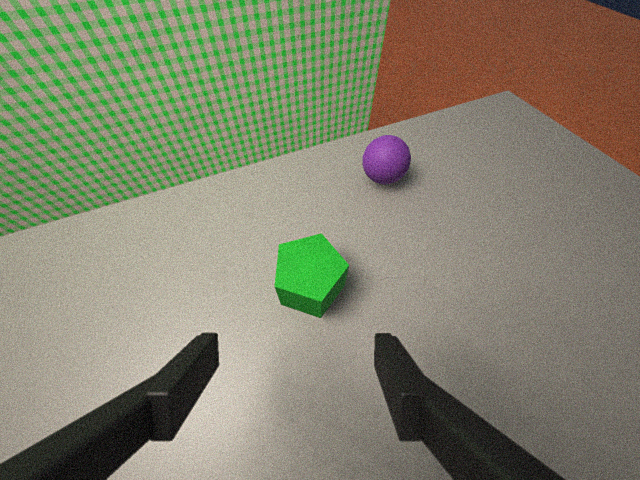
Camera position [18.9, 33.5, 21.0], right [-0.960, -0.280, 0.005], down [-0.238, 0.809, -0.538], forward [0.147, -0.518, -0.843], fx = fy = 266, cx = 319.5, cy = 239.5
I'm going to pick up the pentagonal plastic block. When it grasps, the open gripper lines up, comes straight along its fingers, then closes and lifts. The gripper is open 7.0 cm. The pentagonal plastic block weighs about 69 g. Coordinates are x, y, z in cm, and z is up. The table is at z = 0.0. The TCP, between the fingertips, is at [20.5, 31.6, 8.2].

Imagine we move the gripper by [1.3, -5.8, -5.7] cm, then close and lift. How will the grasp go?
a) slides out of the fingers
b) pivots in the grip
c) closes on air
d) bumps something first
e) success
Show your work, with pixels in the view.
Open fingertips: [263, 280] and [356, 280]
Their height above the table: 2.4 cm
Way in: clear.
The fingers overlap it by 2.4 cm from their tips.
Width at the pads: 5.0 cm
Once gripped, the pads press on it about 20° from head-on.
Weight: about 69 g
Center of mass: [309, 275]
The pads can hold that.
Answer: e

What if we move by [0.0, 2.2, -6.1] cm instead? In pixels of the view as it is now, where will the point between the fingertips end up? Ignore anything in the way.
[291, 406]

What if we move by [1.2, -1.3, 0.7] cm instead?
[279, 310]

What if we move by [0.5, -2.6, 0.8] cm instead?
[303, 288]

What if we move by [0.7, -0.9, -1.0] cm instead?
[289, 330]

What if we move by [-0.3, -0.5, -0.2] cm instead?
[306, 341]

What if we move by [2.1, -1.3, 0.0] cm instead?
[265, 309]

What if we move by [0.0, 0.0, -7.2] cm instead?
[303, 370]
